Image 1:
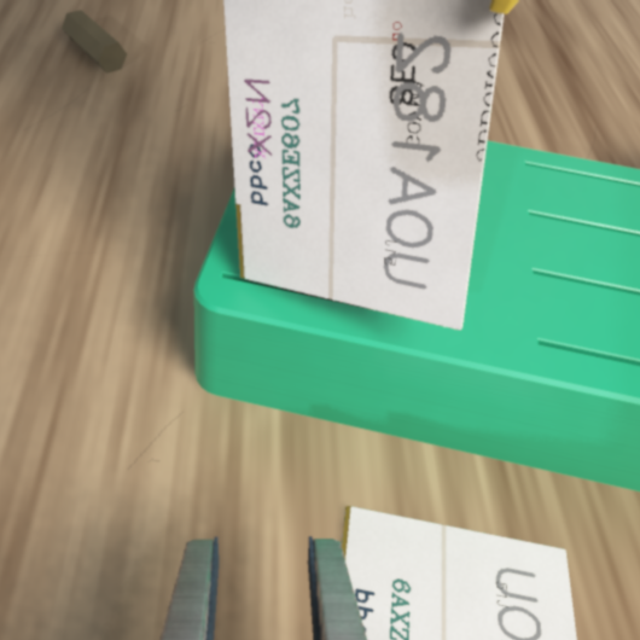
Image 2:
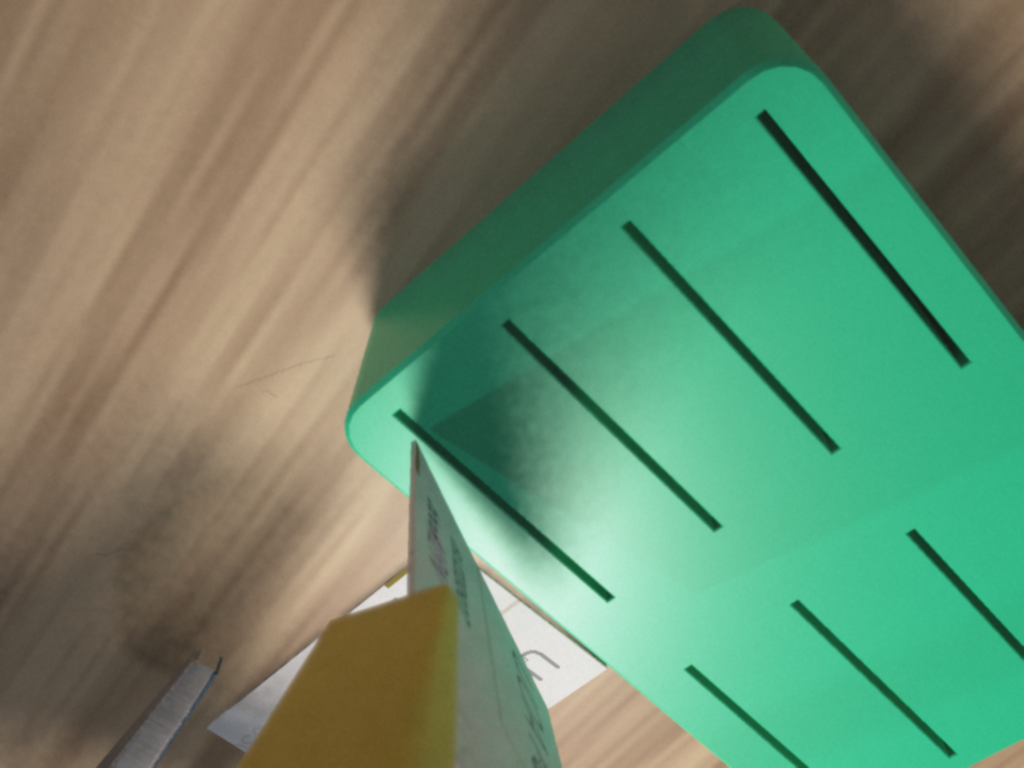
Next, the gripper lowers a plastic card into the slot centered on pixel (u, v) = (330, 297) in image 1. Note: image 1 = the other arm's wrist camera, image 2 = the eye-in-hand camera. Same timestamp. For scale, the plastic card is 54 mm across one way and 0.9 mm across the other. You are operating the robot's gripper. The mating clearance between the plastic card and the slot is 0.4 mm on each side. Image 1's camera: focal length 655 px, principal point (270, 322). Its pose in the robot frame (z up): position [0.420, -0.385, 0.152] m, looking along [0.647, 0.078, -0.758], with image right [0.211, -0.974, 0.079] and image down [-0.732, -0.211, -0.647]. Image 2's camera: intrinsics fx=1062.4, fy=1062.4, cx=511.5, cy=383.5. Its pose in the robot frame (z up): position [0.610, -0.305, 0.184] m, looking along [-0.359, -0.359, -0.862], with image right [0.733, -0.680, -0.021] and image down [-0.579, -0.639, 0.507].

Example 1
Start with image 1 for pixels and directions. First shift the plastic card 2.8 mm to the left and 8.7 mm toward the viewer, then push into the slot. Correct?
No. That move goes the wrong way. Swing the plastic card's back end 10 degrees to the right and 18 degrees toward the viewer, pivoting on its tip. Twist it 19 degrees anticlockwise, as seen from its back end. Move the plastic card 2.8 mm to the left and 8.7 mm away from the viewer. Then push it straight in.
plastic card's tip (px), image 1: (342, 301)
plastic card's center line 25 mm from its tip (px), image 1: (345, 194)
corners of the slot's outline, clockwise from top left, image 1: (225, 272), (439, 317), (439, 322), (224, 277)
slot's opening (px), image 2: (509, 510)
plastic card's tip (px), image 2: (481, 578)
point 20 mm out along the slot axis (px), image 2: (506, 588)
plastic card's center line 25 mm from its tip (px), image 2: (491, 640)
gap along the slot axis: 8.7 mm
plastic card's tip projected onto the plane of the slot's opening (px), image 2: (483, 546)
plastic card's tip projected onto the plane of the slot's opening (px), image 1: (336, 326)
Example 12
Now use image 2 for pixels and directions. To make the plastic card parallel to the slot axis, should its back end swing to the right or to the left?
left
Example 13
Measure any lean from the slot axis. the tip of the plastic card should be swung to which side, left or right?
right
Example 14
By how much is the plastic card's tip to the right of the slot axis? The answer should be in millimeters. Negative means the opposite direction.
-4.2
